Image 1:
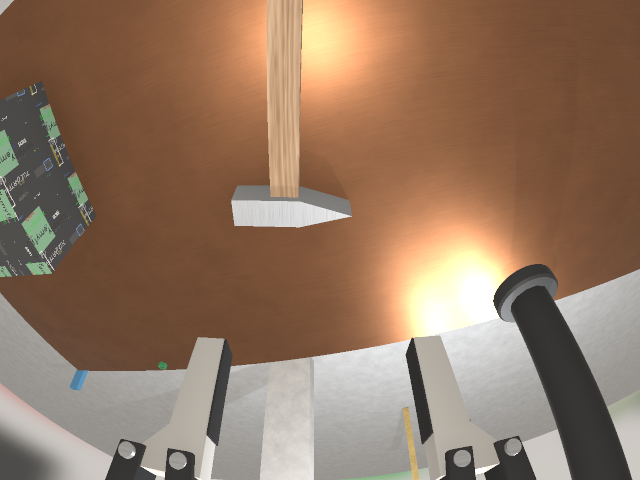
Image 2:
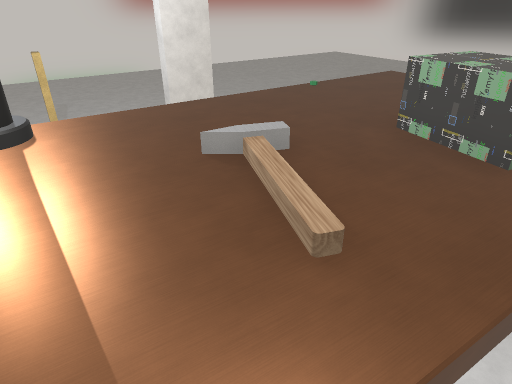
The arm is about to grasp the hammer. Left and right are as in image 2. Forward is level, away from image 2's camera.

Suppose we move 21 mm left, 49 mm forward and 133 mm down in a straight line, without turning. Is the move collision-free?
Yes.
